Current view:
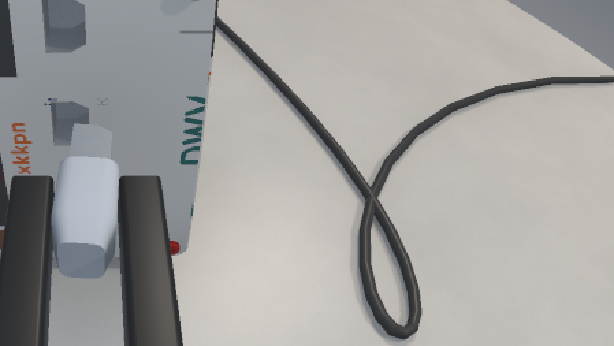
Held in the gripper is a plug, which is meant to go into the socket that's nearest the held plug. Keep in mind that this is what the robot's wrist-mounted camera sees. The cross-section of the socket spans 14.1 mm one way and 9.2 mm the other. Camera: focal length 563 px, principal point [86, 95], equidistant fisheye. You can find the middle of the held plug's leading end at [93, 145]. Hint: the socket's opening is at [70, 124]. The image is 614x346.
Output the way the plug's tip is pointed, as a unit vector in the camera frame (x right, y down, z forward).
[0.08, -0.63, 0.78]
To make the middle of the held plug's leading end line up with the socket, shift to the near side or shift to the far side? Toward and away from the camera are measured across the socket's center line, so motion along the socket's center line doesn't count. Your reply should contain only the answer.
far side
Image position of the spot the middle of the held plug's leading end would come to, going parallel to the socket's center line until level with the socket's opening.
[93, 118]
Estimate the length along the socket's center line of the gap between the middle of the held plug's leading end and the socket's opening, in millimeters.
10.2
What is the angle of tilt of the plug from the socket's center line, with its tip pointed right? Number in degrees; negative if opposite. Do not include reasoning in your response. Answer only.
3
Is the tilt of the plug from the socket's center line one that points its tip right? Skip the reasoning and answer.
yes
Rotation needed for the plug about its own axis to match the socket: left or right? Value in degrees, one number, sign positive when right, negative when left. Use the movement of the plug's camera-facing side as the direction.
-2
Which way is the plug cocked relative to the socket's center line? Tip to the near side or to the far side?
near side
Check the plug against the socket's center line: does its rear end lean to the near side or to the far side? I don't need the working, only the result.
far side
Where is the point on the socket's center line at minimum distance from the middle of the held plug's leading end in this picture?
[68, 151]
